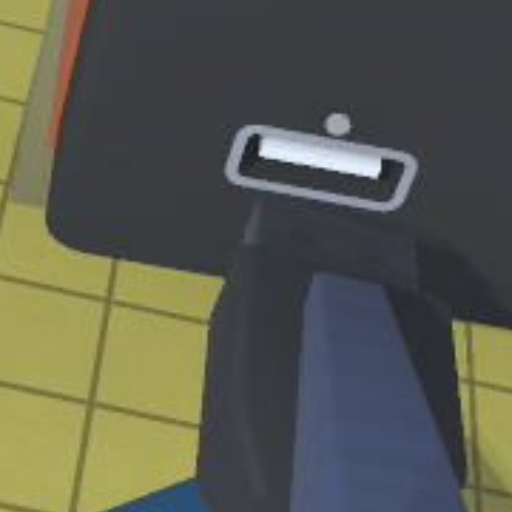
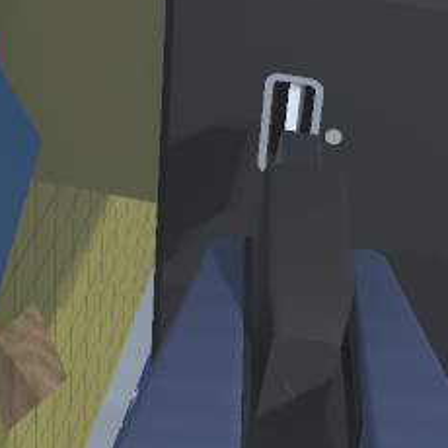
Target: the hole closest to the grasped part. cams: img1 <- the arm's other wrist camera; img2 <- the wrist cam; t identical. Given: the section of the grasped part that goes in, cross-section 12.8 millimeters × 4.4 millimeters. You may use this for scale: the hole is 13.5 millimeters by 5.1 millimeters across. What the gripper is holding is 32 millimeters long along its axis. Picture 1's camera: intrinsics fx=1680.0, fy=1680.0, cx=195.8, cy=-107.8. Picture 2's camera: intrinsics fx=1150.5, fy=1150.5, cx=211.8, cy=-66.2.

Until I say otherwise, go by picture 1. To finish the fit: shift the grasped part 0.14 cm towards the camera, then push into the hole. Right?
Not yet. That move goes the wrong way. Tilt the grasped part's tail end 10 degrees away from the camera, pivoting on its tip. Turn it 5 degrees counterclockwise, as seen from its tail end. Move the grasped part 0.14 cm away from the camera. Then push it straight in.

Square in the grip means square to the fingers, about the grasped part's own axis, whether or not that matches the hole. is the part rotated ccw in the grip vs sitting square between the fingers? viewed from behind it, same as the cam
no

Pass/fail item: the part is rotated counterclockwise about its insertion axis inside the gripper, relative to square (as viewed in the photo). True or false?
False
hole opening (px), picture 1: (320, 168)
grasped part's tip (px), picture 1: (328, 236)
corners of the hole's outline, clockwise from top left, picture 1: (249, 131), (407, 161), (390, 204), (234, 175)
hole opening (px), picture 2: (289, 127)
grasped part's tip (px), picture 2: (291, 176)
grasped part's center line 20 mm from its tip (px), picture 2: (294, 298)
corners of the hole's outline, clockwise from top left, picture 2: (273, 79), (316, 86), (305, 174), (265, 167)
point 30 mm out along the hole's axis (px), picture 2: (244, 309)
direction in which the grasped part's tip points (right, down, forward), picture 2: [0.05, -0.41, 0.91]
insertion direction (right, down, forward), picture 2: [0.21, -0.46, 0.86]
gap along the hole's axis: 0.89 cm
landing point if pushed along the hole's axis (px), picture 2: (302, 129)
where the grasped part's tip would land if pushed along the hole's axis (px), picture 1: (325, 155)
